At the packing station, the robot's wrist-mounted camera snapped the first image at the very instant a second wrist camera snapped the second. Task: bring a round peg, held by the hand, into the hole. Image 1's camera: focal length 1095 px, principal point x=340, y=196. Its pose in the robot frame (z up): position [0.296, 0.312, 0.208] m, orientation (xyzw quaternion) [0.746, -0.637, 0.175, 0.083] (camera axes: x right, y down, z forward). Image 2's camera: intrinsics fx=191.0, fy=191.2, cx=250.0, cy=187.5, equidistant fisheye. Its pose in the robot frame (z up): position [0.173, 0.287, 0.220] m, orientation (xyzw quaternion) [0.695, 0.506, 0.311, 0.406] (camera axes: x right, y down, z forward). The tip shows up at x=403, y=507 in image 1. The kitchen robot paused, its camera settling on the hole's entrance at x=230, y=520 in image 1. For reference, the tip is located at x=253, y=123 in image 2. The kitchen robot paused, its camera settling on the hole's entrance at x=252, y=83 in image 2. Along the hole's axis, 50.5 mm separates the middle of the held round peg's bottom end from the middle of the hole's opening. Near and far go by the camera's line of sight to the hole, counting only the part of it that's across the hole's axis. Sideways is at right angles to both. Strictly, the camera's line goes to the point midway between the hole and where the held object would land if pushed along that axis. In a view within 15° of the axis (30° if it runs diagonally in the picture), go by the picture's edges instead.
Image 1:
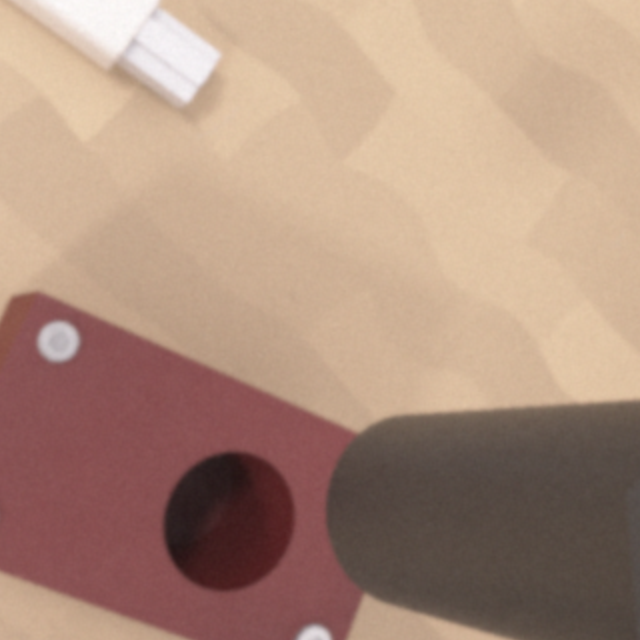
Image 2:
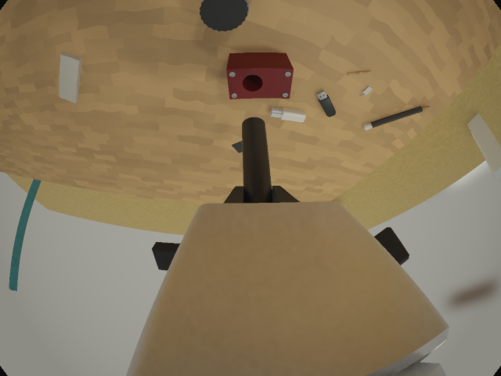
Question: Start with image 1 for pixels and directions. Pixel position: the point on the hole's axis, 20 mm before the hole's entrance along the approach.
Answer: x=271, y=547
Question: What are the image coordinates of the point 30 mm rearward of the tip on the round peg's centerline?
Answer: x=559, y=524
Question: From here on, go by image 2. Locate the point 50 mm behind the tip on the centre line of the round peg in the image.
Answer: x=256, y=175
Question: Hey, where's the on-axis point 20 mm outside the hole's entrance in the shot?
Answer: x=253, y=93
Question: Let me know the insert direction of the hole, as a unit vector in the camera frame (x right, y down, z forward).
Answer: [-0.02, -0.88, 0.48]
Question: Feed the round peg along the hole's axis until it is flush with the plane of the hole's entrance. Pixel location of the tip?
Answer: x=251, y=92
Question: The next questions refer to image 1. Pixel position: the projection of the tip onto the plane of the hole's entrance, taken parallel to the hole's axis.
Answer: x=264, y=453
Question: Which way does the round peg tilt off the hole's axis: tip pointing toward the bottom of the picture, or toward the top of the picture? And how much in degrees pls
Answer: Down, 6°
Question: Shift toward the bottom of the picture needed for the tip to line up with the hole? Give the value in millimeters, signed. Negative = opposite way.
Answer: 11.0
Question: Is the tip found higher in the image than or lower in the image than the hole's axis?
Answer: Higher
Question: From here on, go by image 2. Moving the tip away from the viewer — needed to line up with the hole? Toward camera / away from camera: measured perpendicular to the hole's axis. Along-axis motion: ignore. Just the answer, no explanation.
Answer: No
